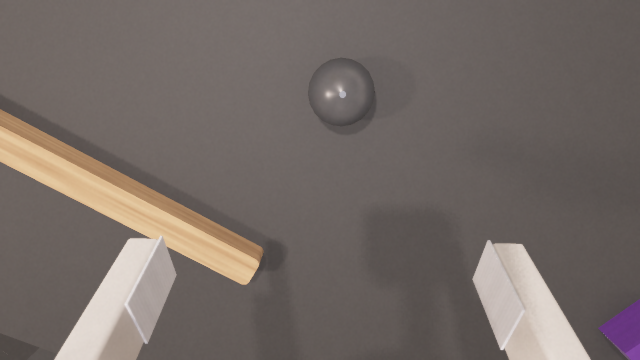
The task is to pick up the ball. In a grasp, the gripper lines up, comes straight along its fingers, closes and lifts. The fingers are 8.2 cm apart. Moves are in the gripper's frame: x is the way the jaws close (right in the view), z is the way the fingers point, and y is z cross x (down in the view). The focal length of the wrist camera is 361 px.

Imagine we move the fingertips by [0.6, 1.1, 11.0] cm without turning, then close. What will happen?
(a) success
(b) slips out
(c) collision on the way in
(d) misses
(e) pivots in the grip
a

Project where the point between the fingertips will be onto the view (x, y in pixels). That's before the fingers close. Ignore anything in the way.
[337, 112]

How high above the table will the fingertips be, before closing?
1.6 cm
